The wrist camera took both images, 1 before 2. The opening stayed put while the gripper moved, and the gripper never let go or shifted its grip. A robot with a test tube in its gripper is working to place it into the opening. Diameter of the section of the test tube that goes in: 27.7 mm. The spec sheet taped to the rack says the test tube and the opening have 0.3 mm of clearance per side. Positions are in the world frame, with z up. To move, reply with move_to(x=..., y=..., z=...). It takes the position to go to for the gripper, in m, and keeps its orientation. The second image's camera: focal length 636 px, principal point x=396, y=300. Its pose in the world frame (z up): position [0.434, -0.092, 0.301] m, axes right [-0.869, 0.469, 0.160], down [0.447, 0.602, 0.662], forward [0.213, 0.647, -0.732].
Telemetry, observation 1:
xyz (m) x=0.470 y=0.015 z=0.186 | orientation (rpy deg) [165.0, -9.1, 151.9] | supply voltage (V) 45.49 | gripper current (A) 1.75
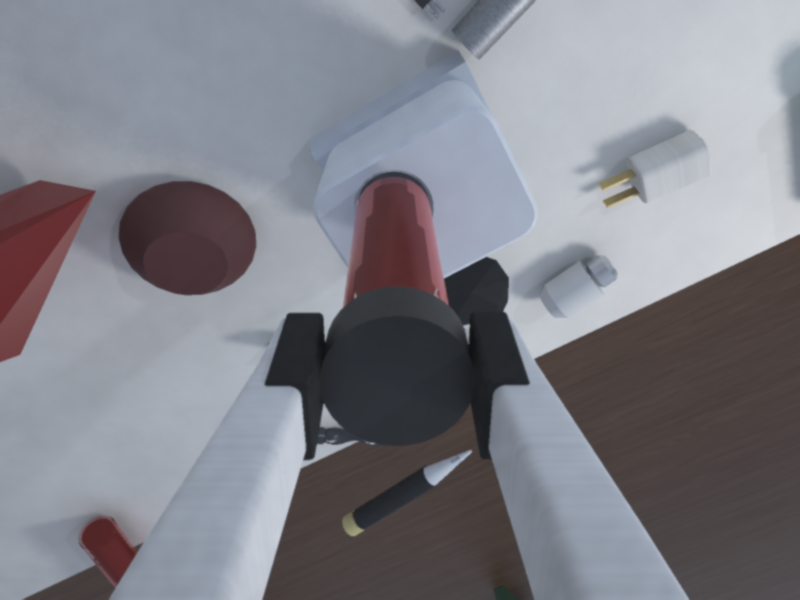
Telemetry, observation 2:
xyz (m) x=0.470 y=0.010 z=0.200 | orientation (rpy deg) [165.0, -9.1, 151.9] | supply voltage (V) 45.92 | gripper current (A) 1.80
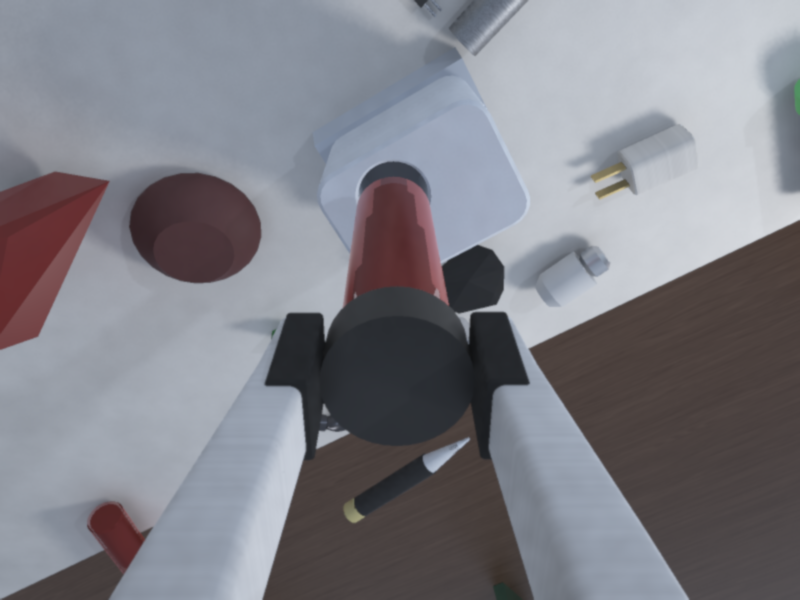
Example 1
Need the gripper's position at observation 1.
x=0.470 y=0.015 z=0.186
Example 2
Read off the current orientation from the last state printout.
[165.0, -9.1, 151.9]
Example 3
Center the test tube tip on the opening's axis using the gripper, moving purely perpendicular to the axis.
move_to(x=0.470, y=0.010, z=0.200)
